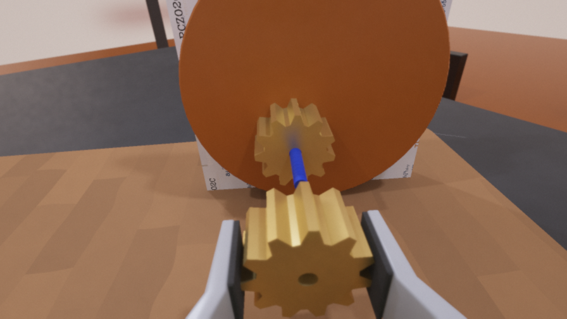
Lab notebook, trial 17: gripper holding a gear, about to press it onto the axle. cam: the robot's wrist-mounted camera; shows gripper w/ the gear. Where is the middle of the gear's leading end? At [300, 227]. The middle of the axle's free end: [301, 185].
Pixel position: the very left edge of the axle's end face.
[294, 186]
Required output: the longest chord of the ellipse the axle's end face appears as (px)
14
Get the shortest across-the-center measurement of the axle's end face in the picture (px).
11
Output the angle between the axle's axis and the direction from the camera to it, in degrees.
38
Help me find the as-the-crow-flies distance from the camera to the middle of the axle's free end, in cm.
13.8 cm
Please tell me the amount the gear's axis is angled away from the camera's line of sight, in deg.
45
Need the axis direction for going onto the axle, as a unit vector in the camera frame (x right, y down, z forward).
[-0.06, -0.54, 0.84]
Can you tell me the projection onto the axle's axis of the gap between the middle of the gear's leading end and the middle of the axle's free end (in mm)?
25
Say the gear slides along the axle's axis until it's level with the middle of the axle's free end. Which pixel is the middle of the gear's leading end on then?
[294, 187]
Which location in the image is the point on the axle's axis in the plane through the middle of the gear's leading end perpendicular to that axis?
[308, 224]
